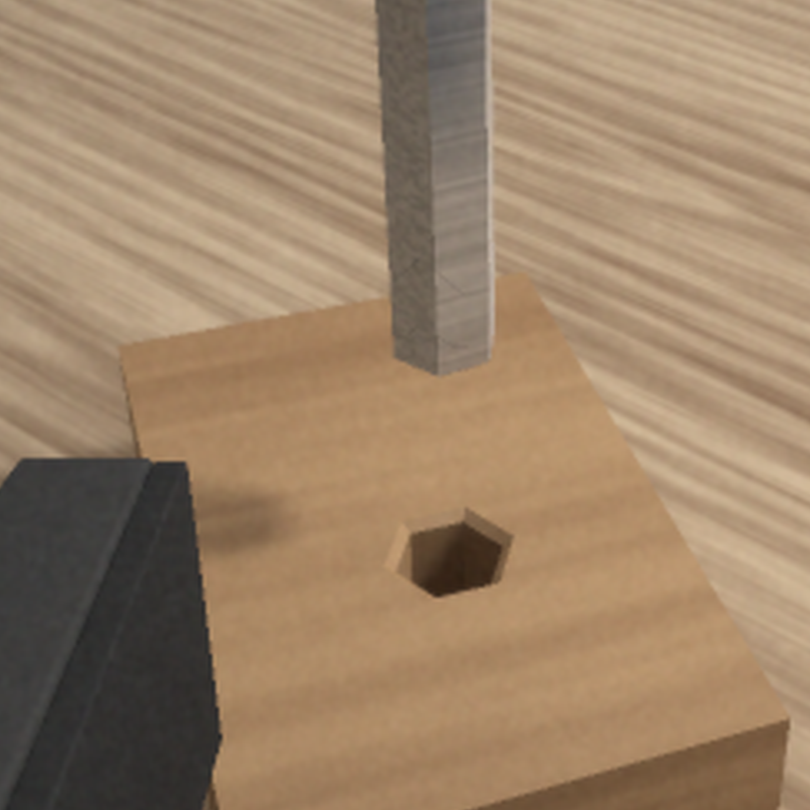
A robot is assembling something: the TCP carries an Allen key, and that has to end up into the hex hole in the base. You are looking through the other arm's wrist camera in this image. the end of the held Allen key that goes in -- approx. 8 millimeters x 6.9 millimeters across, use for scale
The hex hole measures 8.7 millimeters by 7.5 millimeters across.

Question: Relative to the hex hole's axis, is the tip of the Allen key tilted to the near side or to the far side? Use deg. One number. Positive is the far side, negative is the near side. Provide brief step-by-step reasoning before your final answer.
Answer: Tip at x=445, y=348
20 mm back along its center line: x=437, y=106
If it were straight, that would be at x=437, y=106
The difference has a component of 0.0 px to the near side
At about 7.08 px/mm, that's 0.0 / 7.08 = 0.0 mm
Its rear end leans asin(0.0 / 20) = 0° that way
So: 0

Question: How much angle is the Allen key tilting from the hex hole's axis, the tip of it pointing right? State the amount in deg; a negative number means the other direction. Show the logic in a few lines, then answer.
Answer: Tip at x=445, y=348
20 mm back along its center line: x=437, y=106
If it were straight, that would be at x=437, y=106
The difference has a component of 0.0 px left
At about 15.12 px/mm, that's 0.0 / 15.12 = 0.0 mm
Its rear end leans asin(0.0 / 20) = 0° that way
So: 0

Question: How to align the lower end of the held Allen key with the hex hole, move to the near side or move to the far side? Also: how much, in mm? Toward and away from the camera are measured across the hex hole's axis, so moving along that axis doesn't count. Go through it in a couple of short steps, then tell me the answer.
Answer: Tip at x=445, y=348, hex hole at x=449, y=551
Gap along the axis ≈ 17.3 mm
Pushed straight in, it lands at x=450, y=526
Its miss has a component of 25.1 px to the far side
Scale that way ≈ 8.81 px/mm
Offset = 25.1 / 8.81 = 2.8 mm
So: near side, 2.8 mm

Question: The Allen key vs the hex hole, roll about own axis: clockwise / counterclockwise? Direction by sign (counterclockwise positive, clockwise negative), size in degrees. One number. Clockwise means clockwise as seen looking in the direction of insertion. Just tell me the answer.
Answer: +8

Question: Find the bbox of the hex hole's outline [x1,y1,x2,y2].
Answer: [396, 515, 501, 589]

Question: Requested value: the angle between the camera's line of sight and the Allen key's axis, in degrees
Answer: 54 degrees

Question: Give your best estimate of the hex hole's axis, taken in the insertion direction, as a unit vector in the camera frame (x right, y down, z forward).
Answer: [-0.03, 0.84, 0.54]
